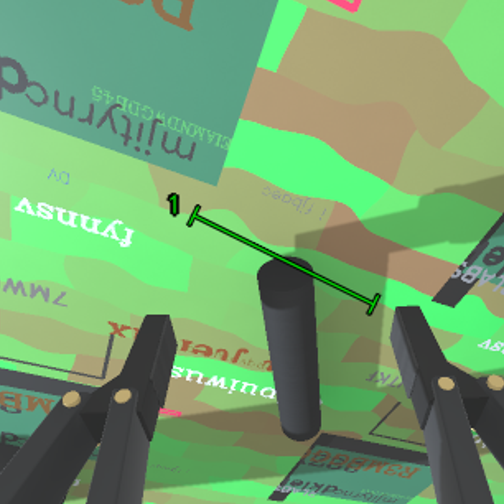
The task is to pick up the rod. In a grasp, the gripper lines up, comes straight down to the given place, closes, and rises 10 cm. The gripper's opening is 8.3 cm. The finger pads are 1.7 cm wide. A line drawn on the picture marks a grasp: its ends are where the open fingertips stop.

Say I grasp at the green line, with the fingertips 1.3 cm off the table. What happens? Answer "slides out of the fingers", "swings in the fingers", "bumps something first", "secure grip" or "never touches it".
slides out of the fingers
